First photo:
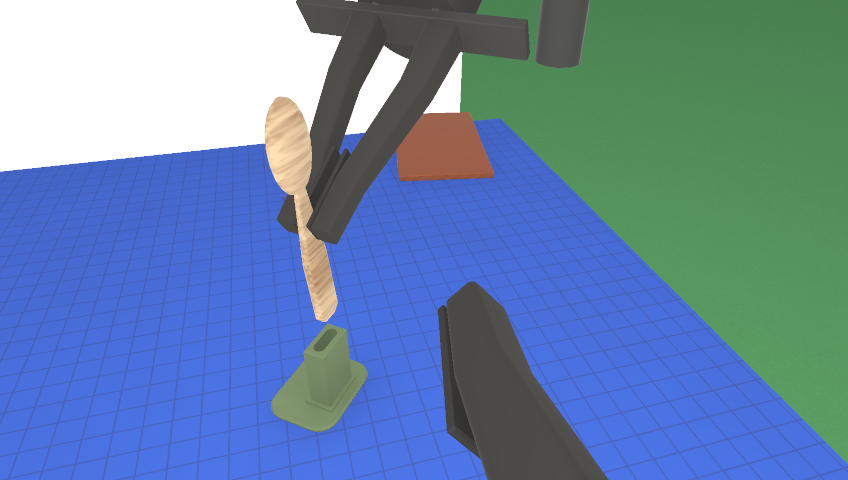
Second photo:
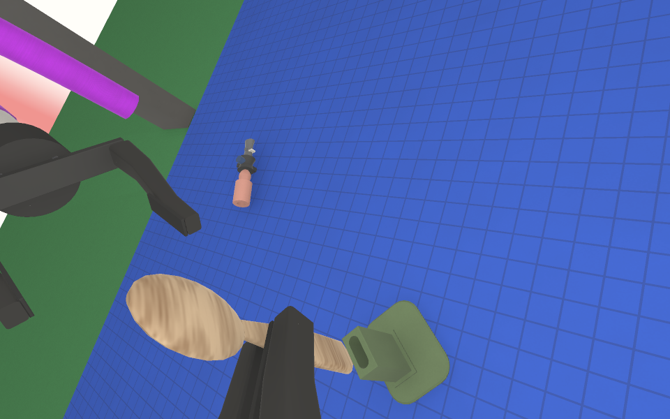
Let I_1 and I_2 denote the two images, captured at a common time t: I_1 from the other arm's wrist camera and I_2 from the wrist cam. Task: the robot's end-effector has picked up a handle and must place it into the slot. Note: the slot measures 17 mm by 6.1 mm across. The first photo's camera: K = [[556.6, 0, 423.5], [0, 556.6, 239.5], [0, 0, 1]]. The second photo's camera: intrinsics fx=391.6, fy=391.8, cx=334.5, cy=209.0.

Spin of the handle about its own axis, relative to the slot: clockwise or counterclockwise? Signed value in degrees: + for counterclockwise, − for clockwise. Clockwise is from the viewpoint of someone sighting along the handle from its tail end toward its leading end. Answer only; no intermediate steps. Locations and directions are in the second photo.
-1
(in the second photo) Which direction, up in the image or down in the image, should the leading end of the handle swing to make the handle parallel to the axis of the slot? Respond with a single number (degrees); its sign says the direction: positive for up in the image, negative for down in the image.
4
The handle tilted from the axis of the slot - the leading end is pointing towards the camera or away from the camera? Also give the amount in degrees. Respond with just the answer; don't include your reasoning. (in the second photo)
4 degrees away
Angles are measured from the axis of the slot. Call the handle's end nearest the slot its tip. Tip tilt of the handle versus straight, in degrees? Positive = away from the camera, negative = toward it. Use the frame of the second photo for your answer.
+4°
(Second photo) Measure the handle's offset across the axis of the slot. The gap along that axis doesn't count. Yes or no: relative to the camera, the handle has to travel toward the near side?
No
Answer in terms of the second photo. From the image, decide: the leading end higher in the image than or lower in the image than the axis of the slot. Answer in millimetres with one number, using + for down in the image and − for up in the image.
3.7
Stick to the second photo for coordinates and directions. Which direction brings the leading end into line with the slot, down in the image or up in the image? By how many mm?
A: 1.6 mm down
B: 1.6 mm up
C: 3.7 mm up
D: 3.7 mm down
C
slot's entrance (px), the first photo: [325, 339]
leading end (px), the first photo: [328, 316]
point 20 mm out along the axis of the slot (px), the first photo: [321, 310]
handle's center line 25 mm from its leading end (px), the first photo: [319, 275]
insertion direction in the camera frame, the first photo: [0.00, 0.82, 0.57]
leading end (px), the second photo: [347, 358]
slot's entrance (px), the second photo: [358, 351]
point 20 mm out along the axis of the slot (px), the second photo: [334, 347]
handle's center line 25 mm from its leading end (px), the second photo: [317, 350]
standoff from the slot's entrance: 12.5 mm
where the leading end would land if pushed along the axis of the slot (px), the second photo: [361, 360]
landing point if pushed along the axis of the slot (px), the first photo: [330, 334]
